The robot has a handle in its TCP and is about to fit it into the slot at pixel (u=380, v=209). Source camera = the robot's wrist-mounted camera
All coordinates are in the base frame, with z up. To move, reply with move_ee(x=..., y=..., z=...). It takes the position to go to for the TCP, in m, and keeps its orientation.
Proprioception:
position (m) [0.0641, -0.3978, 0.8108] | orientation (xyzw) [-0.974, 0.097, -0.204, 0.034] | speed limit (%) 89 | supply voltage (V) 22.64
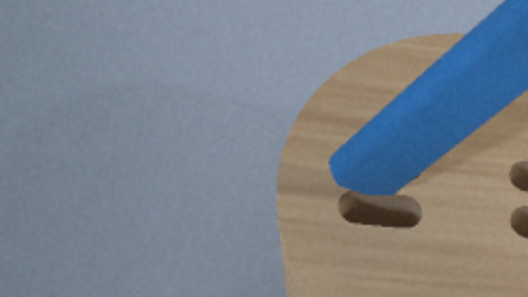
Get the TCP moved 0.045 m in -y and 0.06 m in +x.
move_ee(x=0.1241, y=-0.4428, z=0.8108)
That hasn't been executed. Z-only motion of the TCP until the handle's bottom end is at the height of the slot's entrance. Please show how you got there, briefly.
Now at [0.0641, -0.3978, 0.8108]
Move by [0.0000, 0.0000, -0.0037]
x: 0.0641 + 0.0000 = 0.0641
y: -0.3978 + 0.0000 = -0.3978
z: 0.8108 - 0.0037 = 0.8071
Answer: move_ee(x=0.0641, y=-0.3978, z=0.8071)
